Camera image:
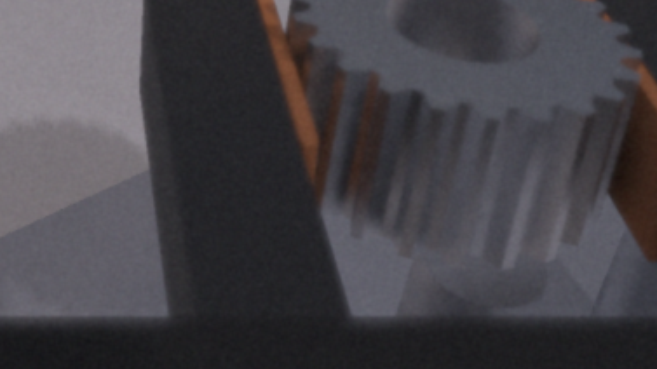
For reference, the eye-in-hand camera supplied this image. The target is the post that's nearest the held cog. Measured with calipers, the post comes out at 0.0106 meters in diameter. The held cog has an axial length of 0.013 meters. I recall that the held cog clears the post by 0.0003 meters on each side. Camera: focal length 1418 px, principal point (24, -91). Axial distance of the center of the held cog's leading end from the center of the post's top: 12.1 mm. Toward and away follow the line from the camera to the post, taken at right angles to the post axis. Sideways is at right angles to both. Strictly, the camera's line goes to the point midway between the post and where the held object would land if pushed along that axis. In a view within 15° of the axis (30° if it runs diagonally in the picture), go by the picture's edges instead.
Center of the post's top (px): (482, 260)
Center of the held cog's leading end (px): (431, 161)
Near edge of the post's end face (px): (470, 301)
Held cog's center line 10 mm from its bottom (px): (455, 52)
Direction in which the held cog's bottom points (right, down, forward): [-0.06, 0.89, 0.44]
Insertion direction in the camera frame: [-0.08, 0.85, 0.52]
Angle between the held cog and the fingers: 90°
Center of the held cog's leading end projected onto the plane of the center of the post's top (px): (397, 273)
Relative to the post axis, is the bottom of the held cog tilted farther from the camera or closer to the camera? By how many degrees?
Closer, 4°
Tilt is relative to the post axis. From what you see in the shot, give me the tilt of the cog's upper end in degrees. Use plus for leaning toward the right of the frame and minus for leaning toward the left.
-3°
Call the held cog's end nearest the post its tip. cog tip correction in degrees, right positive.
-3
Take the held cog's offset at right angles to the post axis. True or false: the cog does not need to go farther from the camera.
False
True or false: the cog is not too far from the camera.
True
